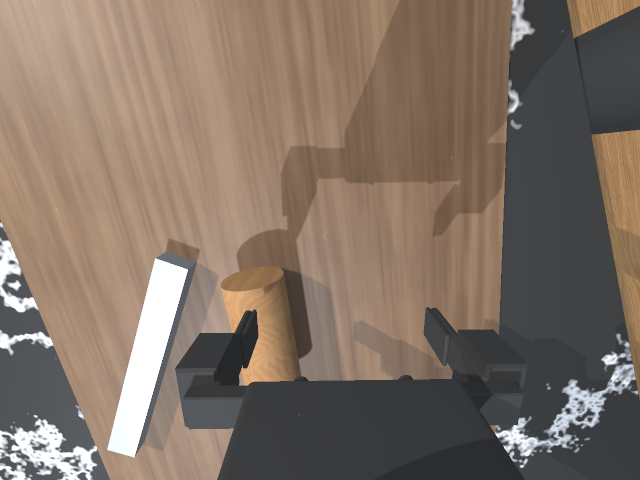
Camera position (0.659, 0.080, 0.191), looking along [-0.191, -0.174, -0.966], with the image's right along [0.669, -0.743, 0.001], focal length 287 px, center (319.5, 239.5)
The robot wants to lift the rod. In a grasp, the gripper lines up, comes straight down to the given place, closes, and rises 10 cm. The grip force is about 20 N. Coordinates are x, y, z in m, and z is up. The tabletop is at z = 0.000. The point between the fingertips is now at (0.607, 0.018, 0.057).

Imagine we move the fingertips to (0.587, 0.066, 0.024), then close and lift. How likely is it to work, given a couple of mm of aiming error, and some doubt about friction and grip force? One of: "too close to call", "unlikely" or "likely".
unlikely
